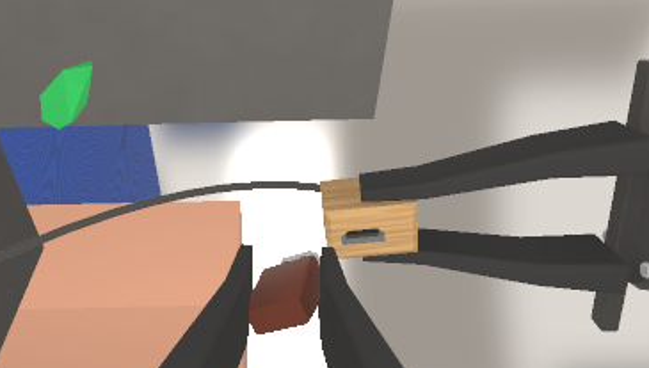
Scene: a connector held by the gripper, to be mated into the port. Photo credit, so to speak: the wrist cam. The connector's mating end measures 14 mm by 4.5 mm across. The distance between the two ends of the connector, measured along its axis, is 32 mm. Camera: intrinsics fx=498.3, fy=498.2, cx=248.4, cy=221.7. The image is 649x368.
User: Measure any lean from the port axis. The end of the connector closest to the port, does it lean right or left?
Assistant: It leans right.
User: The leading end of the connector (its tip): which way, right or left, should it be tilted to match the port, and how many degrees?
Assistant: Left, 11°
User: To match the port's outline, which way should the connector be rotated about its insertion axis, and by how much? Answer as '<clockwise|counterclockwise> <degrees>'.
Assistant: clockwise 17
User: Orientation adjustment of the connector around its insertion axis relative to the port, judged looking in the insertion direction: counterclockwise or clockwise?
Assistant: clockwise
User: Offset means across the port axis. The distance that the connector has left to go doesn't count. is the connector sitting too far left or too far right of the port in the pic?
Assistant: too far left
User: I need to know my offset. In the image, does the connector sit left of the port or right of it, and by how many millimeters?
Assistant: Left of it, 22 mm
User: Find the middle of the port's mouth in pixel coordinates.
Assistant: [363, 236]
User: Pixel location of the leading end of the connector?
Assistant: [298, 259]
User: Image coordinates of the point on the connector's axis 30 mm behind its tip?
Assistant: [278, 312]
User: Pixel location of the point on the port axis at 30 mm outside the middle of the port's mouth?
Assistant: [376, 280]
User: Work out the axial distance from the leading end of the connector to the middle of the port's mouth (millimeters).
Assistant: 12 mm
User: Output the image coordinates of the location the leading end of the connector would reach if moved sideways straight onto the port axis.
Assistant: [367, 251]
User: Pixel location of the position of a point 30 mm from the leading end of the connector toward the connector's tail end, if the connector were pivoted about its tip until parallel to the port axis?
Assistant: [299, 310]
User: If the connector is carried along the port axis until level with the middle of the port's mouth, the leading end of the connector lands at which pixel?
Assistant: [298, 244]
